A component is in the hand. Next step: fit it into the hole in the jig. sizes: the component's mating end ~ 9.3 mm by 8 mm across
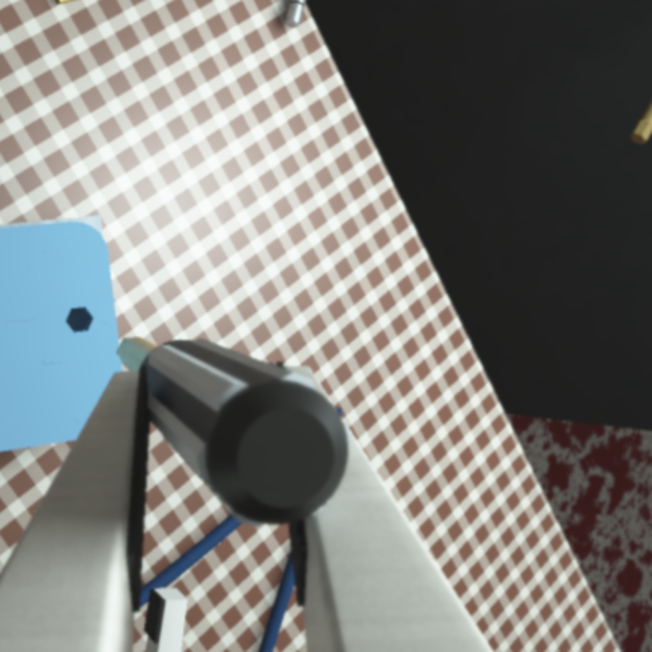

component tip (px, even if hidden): [132, 351]
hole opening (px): [79, 319]
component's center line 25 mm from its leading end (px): [144, 359]
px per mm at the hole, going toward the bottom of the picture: 2.9
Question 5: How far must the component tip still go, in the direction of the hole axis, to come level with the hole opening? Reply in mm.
Can't tell exactly from nearly end-on: roughly 48 to 83 mm. A look from the side would help.
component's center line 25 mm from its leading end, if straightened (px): [148, 357]
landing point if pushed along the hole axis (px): [98, 337]
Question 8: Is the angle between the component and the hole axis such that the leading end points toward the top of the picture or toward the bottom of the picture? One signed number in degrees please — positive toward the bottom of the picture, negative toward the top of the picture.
-1
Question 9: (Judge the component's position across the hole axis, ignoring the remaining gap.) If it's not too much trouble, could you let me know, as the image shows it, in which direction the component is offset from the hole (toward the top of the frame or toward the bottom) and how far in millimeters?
Toward the bottom of the frame, 6.3 mm
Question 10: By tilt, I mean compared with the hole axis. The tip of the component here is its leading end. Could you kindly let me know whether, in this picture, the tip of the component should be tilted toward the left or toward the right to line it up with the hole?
The tip should be tilted toward the left.
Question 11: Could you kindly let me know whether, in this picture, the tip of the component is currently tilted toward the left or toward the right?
The tip is tilted toward the right.
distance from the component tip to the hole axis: 9.1 mm
